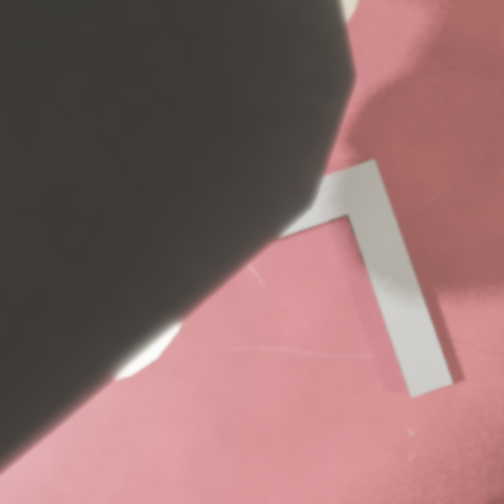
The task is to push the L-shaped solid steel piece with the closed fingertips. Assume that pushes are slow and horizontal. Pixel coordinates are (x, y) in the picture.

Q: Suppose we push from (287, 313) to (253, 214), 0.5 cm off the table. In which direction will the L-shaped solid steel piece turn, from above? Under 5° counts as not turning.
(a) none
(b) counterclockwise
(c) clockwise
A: c

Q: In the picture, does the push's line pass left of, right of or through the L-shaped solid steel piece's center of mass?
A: Left of it

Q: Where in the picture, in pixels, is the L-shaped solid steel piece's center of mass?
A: (358, 255)
